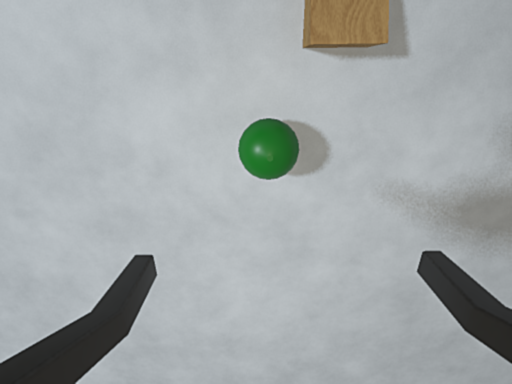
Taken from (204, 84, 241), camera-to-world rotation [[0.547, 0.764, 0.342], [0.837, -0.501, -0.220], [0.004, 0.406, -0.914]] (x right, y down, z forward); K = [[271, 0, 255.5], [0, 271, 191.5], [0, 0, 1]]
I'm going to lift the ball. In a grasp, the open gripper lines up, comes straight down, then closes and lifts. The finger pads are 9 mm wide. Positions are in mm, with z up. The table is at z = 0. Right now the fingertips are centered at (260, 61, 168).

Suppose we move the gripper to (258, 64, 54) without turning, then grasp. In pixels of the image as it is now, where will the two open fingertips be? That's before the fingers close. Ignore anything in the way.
(210, 158) and (334, 156)

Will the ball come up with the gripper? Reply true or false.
false
